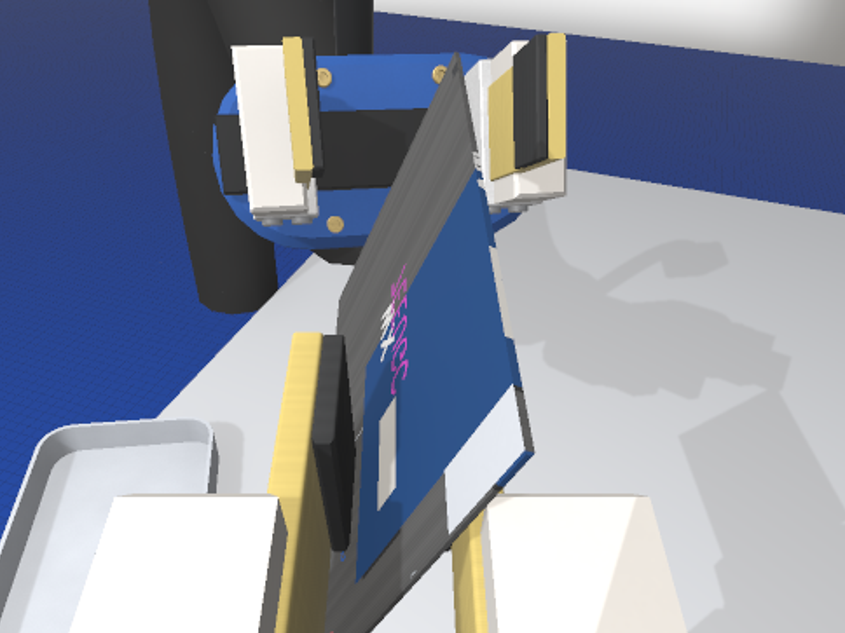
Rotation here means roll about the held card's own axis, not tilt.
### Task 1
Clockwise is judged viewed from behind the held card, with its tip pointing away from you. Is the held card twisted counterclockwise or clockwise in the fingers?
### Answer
clockwise
